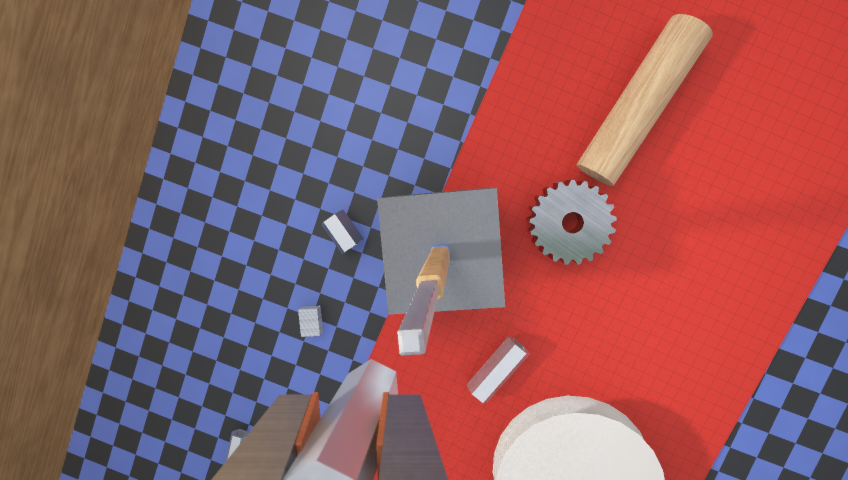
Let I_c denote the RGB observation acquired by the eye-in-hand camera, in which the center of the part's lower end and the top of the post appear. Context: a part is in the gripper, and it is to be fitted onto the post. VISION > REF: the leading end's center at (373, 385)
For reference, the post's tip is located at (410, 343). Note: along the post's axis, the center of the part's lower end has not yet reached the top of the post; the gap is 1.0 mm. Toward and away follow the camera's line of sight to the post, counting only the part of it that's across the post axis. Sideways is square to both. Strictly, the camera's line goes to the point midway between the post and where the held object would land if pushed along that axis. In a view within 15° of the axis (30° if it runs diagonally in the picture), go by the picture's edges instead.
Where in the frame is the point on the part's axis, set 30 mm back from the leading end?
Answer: (343, 451)
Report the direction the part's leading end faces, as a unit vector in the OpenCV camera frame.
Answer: [0.08, -0.11, 0.99]
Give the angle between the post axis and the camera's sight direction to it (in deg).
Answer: 19°
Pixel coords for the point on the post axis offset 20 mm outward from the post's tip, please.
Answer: (400, 375)
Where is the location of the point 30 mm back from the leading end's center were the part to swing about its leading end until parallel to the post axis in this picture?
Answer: (343, 451)
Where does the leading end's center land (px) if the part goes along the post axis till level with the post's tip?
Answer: (374, 384)
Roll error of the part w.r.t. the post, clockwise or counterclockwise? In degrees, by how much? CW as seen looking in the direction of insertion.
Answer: clockwise, 1°
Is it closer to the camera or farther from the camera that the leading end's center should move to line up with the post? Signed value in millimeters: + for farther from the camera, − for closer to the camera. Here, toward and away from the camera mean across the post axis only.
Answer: -13.2
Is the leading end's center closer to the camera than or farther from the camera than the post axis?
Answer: farther
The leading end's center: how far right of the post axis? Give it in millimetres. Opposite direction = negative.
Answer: -4.7
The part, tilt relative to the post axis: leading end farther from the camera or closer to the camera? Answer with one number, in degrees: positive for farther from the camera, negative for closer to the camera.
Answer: 0
